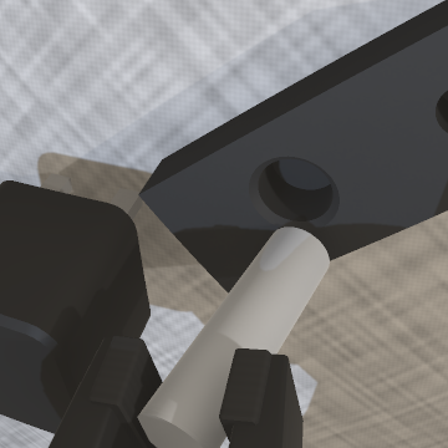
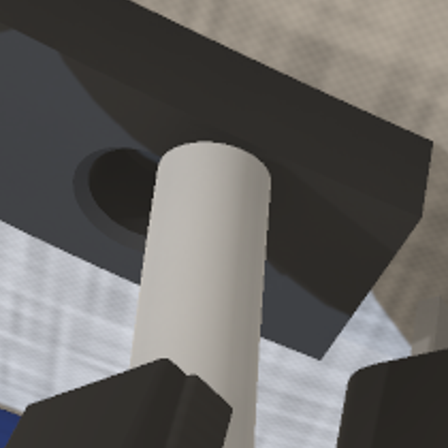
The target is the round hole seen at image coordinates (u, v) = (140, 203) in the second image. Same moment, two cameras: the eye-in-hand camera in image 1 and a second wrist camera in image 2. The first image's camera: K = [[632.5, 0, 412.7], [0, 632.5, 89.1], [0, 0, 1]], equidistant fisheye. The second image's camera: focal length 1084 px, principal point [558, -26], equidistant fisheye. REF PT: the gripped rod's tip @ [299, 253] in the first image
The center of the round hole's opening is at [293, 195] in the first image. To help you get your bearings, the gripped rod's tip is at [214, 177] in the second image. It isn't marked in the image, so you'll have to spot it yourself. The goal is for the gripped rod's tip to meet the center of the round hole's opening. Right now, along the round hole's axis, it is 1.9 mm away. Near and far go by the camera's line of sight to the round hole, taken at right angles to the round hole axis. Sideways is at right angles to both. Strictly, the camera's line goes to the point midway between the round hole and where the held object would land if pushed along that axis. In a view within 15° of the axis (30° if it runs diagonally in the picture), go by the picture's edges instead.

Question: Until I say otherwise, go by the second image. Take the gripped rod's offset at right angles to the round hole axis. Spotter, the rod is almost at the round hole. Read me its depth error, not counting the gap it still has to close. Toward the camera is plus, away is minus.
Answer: +12.5 mm
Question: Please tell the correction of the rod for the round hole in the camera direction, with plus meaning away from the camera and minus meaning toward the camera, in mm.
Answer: +12.5 mm
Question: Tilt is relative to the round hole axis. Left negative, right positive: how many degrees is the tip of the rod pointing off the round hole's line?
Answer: -11.3°
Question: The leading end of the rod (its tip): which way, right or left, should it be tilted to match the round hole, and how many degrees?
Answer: Right, 11.3°
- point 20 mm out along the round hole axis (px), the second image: [95, 312]
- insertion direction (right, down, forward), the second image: [0.01, -0.52, 0.85]
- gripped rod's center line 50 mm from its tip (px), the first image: [185, 422]
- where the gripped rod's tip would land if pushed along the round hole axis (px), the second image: [218, 167]
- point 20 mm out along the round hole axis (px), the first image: [273, 256]
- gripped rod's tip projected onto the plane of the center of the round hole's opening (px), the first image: [300, 247]
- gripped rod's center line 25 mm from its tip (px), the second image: [195, 351]
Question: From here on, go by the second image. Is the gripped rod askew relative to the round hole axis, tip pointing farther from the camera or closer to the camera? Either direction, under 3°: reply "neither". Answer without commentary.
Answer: closer
